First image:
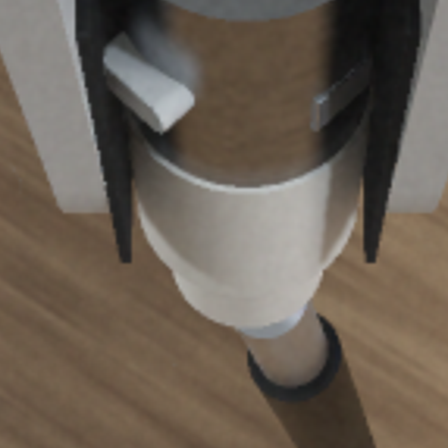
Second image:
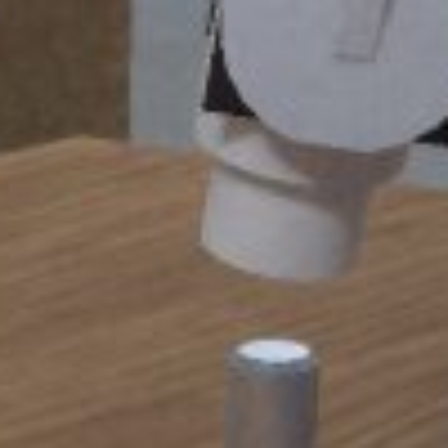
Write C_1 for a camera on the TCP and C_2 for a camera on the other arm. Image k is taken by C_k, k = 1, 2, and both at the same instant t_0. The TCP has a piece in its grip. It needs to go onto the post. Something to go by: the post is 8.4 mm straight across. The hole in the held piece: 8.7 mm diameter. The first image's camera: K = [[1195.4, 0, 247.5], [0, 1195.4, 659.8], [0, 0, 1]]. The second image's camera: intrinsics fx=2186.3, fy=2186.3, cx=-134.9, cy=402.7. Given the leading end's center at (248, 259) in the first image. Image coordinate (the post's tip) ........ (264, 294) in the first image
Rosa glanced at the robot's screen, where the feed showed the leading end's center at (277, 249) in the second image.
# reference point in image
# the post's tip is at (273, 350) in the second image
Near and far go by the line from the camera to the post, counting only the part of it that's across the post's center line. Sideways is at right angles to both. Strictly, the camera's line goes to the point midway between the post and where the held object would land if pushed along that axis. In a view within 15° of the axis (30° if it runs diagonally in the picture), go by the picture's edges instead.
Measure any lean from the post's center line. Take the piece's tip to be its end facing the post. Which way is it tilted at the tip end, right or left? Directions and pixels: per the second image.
left

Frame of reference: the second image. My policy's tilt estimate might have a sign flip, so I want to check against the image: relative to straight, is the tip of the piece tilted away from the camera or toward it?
The tip is tilted away from the camera.

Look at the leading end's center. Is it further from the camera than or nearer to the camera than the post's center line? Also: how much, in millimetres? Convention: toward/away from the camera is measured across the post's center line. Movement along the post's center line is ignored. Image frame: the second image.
0.0 mm

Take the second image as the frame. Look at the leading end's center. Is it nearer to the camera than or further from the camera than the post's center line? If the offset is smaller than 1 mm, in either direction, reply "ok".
ok
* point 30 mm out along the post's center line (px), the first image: (199, 159)
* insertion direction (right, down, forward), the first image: [0.18, 0.04, 0.98]
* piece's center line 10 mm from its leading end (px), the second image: (299, 147)
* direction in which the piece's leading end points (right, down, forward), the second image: [-0.10, 0.87, 0.48]
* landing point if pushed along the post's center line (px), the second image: (274, 350)
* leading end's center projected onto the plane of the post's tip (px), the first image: (264, 294)

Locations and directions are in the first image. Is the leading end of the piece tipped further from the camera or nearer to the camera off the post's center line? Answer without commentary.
nearer

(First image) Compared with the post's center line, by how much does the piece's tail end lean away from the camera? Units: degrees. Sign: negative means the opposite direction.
+4
